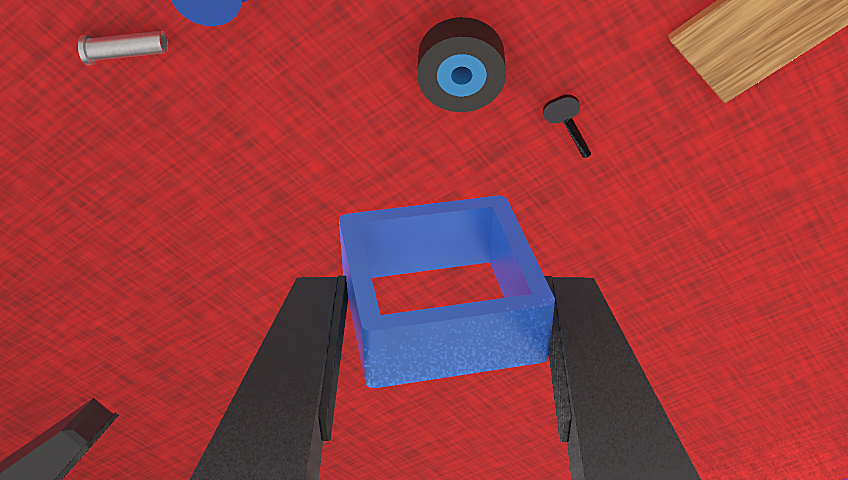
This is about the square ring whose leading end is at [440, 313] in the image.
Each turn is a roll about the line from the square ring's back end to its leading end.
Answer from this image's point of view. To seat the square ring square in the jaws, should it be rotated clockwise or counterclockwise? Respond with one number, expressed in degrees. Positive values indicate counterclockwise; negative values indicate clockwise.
-12.5
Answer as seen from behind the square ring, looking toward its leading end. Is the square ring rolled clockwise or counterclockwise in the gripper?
Counterclockwise
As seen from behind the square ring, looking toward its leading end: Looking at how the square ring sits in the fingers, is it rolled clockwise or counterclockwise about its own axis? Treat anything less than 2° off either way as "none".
Counterclockwise
